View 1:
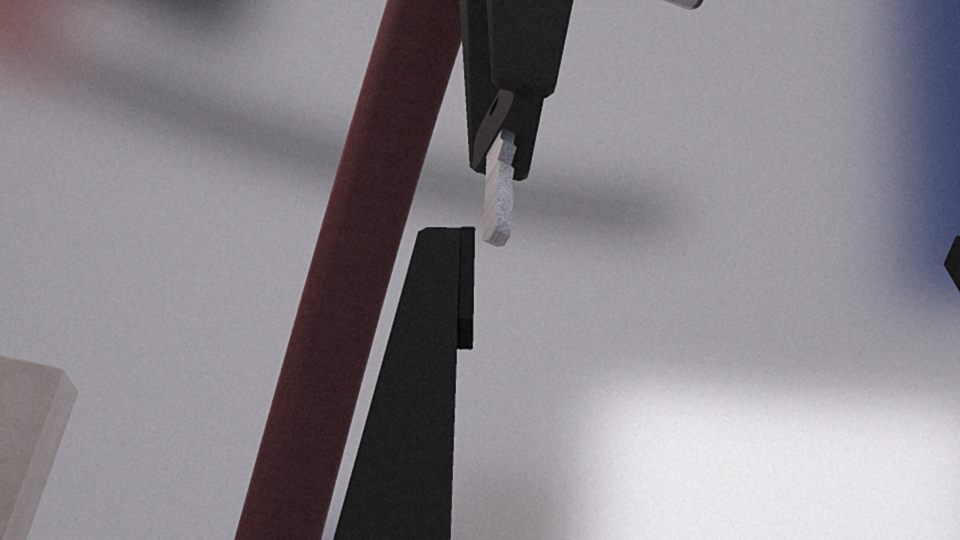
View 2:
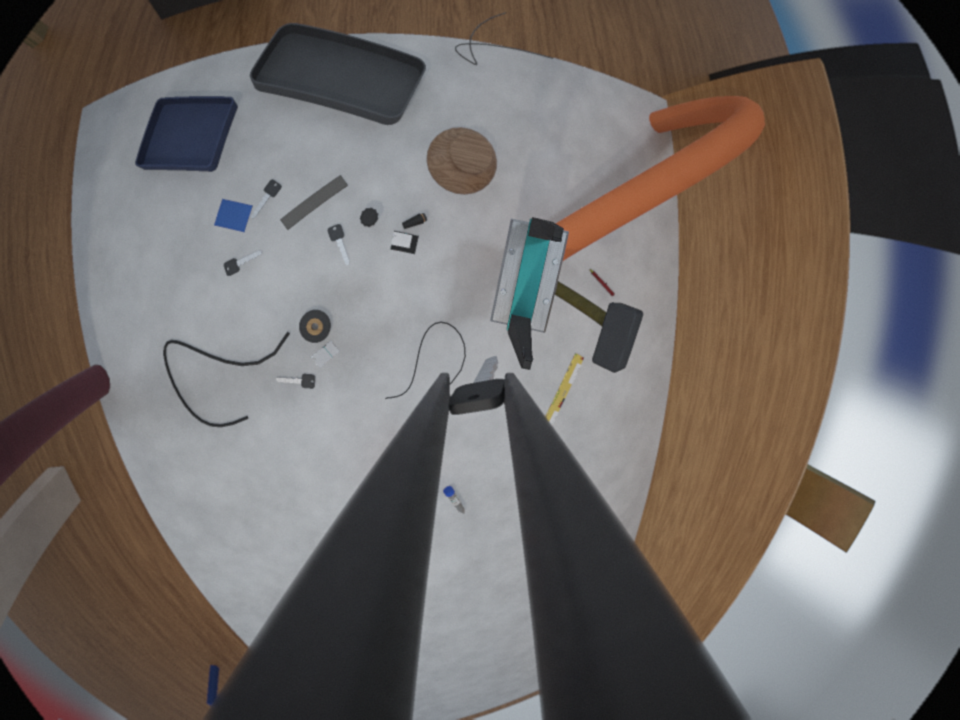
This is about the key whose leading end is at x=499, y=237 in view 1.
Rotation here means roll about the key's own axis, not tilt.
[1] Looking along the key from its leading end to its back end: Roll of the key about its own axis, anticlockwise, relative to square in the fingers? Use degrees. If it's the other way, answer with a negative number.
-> -14

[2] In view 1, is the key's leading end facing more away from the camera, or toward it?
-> toward
